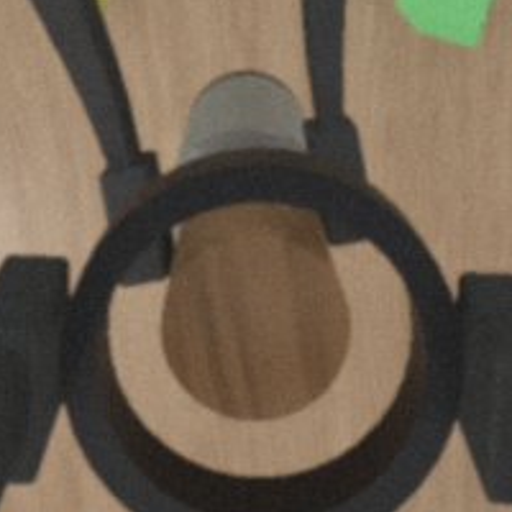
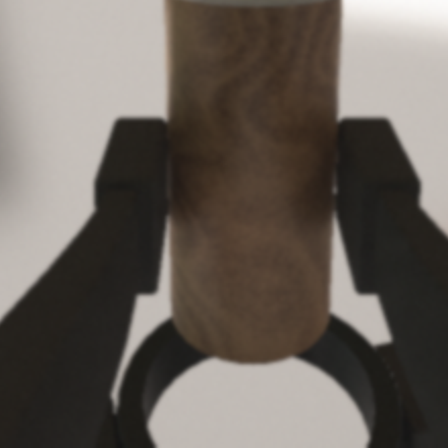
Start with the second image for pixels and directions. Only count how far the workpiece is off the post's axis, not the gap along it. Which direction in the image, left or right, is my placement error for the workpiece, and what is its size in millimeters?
Right, 1.4 mm
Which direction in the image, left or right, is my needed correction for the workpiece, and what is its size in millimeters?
Left, 1.4 mm
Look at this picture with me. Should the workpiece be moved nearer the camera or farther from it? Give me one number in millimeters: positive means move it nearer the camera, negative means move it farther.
-4.5 mm
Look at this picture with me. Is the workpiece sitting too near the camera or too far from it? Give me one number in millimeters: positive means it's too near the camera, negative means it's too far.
+4.5 mm
